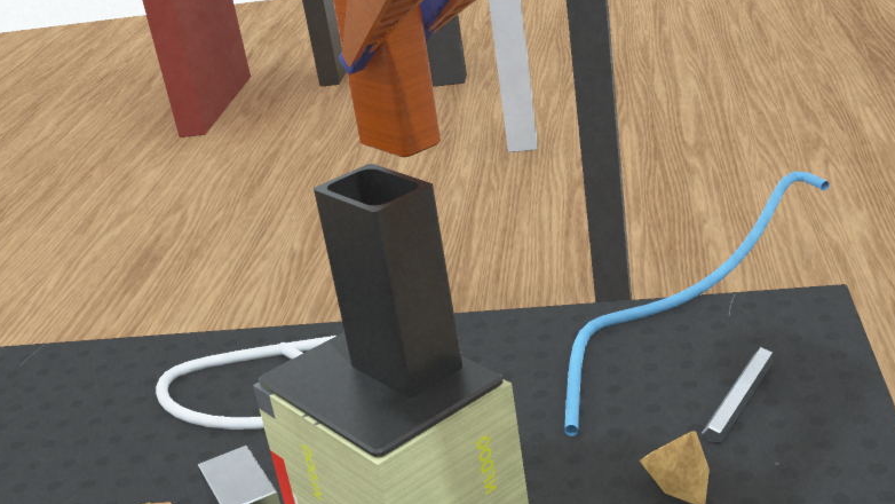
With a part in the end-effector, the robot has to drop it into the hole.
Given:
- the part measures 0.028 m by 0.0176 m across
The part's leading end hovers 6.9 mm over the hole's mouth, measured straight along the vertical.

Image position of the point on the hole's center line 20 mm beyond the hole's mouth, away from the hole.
(361, 130)

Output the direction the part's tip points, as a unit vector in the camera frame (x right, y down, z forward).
[0.14, 0.87, 0.47]

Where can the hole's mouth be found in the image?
(372, 186)

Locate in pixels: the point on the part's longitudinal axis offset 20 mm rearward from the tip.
(390, 87)

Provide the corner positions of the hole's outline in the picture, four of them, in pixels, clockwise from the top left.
(321, 187), (369, 166), (424, 185), (375, 208)

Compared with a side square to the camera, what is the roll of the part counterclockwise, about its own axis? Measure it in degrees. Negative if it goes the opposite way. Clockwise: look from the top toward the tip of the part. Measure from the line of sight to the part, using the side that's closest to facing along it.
34

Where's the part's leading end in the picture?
(400, 143)

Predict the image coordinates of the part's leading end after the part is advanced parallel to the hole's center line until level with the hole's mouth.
(403, 161)

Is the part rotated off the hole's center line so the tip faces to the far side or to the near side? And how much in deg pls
0°

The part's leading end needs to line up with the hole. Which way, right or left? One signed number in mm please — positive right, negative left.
-12

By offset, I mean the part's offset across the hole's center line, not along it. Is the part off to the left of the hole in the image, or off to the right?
It's off to the right.

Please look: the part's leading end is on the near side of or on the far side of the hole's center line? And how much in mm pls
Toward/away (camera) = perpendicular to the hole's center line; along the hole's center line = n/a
18 mm to the far side

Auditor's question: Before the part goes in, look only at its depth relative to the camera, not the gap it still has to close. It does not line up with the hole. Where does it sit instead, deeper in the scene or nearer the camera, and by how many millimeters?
Deeper in the scene, 18 mm

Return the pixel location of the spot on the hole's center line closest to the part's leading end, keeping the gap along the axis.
(368, 167)
